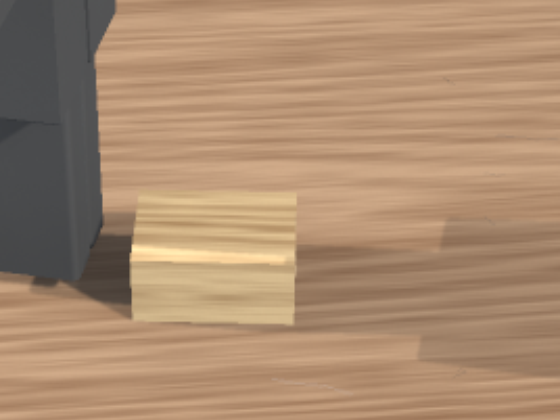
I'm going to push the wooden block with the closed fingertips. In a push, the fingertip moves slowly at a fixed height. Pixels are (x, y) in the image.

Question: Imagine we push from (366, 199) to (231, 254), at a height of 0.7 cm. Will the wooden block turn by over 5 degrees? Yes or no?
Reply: No
